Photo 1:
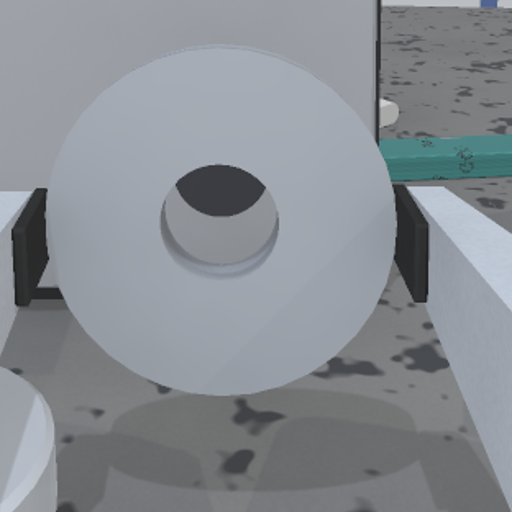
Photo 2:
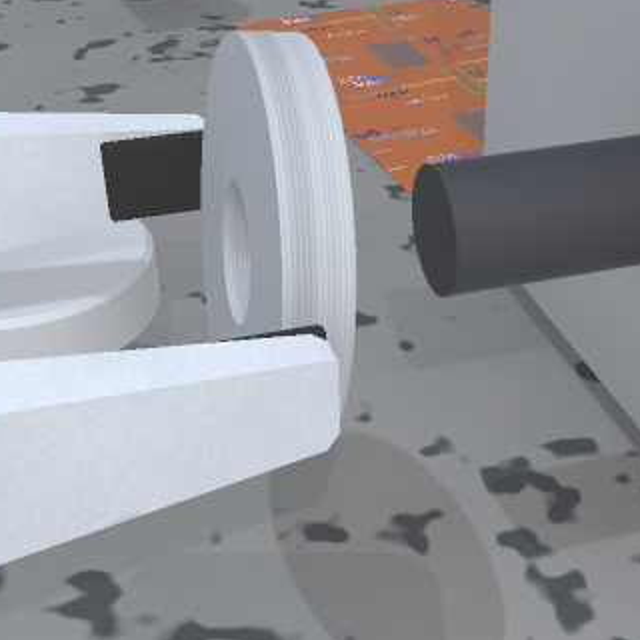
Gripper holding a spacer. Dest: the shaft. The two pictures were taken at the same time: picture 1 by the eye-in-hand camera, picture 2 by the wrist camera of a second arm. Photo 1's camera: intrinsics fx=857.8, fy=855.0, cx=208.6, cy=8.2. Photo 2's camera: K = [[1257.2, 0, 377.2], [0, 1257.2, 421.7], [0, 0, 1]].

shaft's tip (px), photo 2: (433, 231)
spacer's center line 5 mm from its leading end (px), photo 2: (260, 252)
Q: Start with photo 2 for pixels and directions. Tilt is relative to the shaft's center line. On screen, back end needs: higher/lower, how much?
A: Lower, 7°
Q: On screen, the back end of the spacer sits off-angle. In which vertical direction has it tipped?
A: Up
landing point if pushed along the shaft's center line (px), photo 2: (433, 230)
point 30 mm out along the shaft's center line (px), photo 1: (222, 241)
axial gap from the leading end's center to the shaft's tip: 17.5 mm
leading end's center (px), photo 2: (300, 250)
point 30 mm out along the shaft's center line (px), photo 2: (201, 266)
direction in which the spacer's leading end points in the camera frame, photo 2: [0.96, -0.07, 0.28]
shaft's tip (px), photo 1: (221, 171)
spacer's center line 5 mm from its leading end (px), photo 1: (219, 217)
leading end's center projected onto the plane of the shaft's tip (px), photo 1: (220, 171)
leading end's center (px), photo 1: (220, 208)
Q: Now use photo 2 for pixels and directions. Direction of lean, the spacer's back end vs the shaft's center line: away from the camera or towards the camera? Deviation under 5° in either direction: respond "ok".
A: ok
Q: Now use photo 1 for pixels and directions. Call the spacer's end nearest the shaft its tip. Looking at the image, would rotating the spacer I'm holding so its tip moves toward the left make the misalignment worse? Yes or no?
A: No
